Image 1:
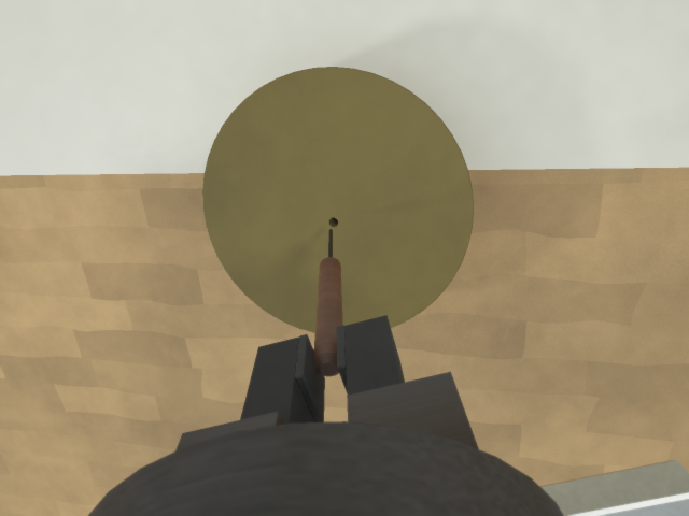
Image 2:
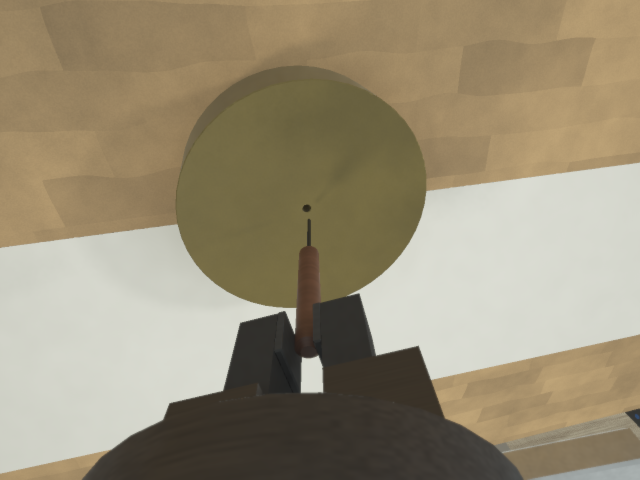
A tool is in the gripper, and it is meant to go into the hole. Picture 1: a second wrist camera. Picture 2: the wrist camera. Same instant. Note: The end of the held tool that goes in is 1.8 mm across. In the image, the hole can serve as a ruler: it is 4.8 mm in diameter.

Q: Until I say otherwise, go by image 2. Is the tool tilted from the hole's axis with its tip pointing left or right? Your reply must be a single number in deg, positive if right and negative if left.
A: 9
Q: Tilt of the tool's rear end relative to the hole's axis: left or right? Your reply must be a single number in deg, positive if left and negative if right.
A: 9
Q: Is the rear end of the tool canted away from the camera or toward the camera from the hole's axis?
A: Toward
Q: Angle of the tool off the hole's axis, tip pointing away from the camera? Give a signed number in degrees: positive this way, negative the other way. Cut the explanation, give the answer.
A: 9
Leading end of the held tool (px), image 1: (330, 228)
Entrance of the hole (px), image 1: (333, 222)
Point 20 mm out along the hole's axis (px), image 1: (325, 233)
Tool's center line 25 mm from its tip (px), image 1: (330, 250)
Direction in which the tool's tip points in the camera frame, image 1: [-0.02, -0.45, 0.89]
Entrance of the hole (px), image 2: (306, 208)
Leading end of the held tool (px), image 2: (309, 218)
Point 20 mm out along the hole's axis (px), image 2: (314, 226)
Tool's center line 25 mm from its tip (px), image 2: (309, 239)
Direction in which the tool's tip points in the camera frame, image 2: [-0.02, -0.45, 0.89]
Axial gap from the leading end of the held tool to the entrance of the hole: 11 mm
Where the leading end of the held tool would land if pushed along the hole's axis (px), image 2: (305, 208)
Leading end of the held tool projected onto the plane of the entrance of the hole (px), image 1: (335, 222)
